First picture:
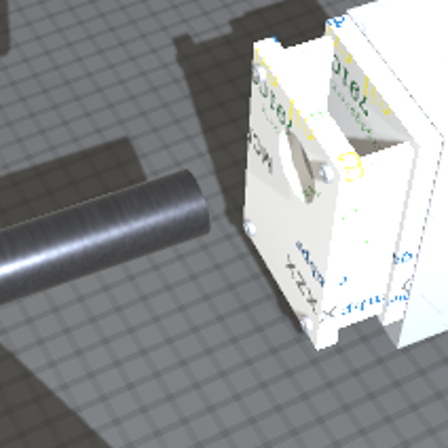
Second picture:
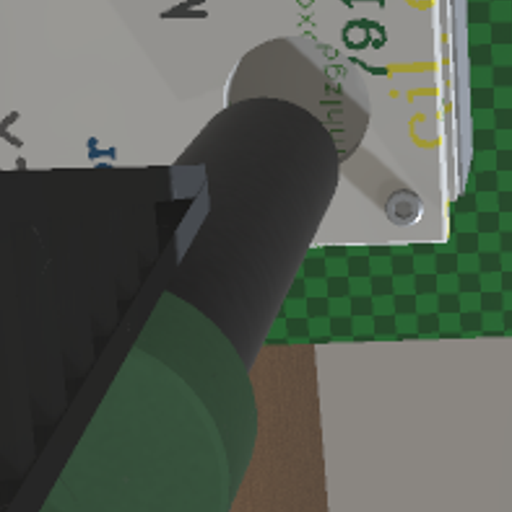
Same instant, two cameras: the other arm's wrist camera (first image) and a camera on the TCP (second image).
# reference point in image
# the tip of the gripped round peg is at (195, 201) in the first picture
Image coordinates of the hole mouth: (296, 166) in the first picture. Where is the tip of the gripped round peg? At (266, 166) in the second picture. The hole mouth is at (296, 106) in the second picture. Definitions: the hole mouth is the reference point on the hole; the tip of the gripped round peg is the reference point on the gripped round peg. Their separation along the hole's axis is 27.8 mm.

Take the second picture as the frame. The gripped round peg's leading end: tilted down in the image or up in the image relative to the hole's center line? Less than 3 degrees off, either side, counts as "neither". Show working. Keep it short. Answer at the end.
Leading end at (266, 166)
50 mm back along its center line: (174, 309)
If it were straight, that would be at (174, 309)
The difference has a component of 0.2 px up in the image
At about 10.3 px/mm, that's 0.2 / 10.3 = 0.0 mm
Its tail end leans asin(0.0 / 50) = 0° that way
=> neither
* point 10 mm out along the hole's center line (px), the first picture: (260, 178)
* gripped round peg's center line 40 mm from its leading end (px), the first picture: (40, 254)
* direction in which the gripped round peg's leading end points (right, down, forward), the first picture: [0.93, -0.30, 0.23]
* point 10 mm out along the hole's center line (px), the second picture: (285, 124)
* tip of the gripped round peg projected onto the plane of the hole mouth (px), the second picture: (301, 112)
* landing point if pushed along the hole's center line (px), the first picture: (298, 167)
